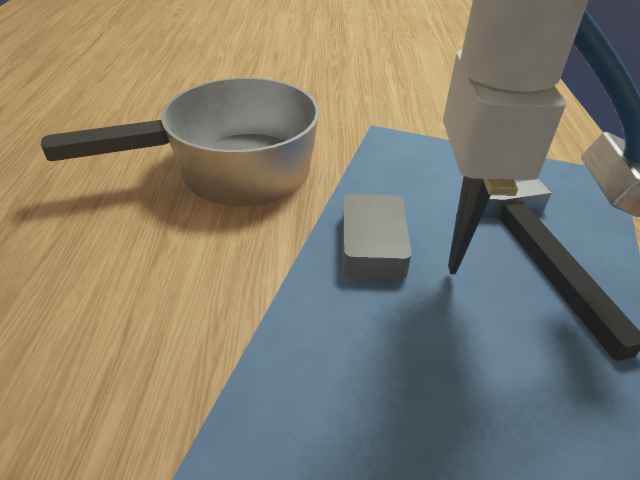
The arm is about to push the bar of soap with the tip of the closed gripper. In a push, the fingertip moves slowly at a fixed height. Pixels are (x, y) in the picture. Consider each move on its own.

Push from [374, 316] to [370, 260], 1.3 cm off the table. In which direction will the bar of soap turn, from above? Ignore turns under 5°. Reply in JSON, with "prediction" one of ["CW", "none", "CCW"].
{"prediction": "none"}

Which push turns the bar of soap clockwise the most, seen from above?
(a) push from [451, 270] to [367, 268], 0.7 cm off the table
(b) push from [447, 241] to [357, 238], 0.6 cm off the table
(a)

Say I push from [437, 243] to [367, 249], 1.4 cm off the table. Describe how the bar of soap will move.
It slides, and turns clockwise by about 30° (seen from above).
